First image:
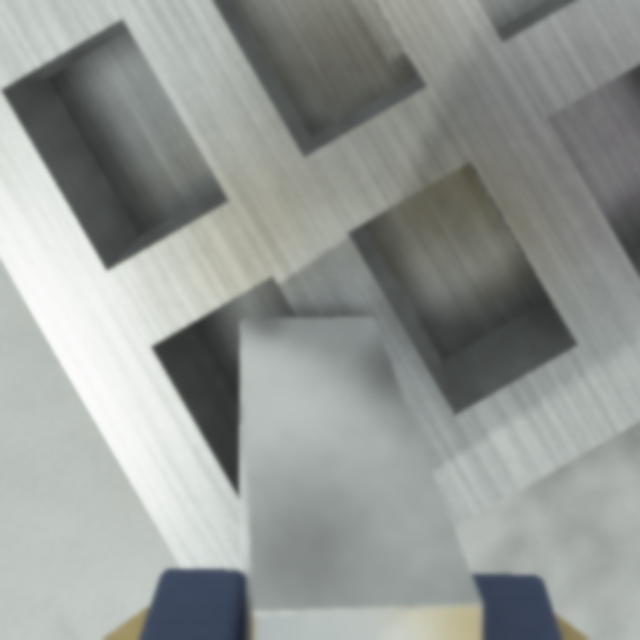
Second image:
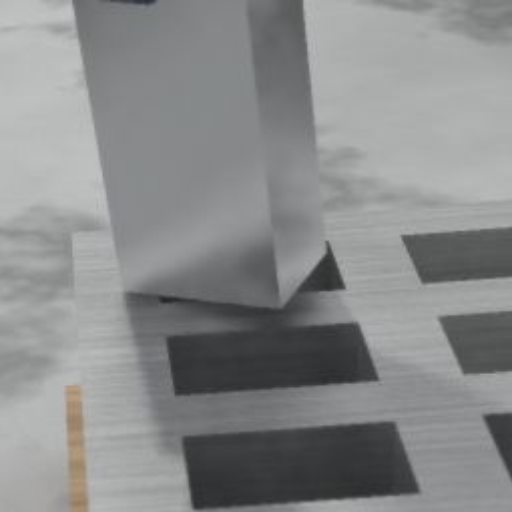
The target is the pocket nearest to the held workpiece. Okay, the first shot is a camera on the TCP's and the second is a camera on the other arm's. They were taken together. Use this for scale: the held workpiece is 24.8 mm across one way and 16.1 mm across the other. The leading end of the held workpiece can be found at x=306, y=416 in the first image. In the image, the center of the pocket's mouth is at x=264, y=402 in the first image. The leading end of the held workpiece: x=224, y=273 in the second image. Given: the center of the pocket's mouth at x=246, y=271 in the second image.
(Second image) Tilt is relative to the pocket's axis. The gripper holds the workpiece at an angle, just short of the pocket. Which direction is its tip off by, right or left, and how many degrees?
Right, 6 degrees
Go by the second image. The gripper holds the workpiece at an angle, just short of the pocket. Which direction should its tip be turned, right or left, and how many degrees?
Left, 6 degrees
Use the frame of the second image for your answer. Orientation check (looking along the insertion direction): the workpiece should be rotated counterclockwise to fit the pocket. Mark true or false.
True
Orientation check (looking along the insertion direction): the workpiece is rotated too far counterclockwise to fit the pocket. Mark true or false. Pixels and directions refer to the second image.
False
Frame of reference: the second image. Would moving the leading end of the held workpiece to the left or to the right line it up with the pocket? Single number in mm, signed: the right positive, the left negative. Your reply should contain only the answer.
3.2
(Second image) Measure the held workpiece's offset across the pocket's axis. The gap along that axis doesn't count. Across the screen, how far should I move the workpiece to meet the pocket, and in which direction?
3.2 mm to the right
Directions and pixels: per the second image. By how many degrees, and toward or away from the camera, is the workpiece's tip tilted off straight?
4 degrees, away from the camera.
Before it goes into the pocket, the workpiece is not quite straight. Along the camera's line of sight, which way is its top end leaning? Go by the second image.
Toward the camera
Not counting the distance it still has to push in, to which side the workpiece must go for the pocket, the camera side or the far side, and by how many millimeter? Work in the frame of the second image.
To the far side, 4.3 mm.
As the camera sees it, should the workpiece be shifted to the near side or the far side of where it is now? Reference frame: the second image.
the far side
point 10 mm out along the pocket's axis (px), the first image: x=258, y=431
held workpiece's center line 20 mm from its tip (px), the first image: x=318, y=491
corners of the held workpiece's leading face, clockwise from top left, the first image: x=240, y=318, x=373, y=316, x=370, y=512, x=239, y=516
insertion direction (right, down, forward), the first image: [0.02, 0.00, 1.00]
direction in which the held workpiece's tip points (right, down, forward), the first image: [-0.09, -0.06, 0.99]
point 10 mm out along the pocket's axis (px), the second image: x=245, y=206
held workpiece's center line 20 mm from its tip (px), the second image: x=207, y=143
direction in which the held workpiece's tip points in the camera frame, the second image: [0.17, 0.78, 0.61]
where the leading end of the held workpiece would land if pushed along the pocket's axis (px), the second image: x=224, y=284
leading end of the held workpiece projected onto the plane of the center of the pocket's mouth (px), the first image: x=306, y=411
